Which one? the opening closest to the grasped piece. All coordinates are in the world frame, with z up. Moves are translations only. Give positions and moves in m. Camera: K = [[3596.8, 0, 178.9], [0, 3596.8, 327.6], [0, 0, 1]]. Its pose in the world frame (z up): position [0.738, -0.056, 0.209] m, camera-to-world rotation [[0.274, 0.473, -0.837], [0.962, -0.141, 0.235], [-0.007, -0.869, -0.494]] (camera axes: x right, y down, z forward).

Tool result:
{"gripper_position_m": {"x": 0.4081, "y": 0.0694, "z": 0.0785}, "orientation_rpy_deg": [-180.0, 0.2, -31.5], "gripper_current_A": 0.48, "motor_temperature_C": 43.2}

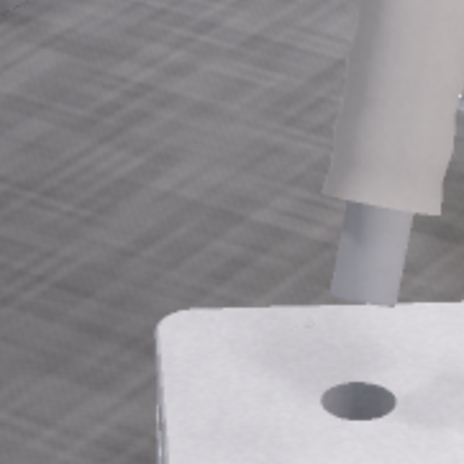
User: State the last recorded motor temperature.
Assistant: 43.2 C
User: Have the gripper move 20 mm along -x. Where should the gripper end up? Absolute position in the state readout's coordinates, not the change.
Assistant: {"x": 0.3881, "y": 0.0694, "z": 0.0785}
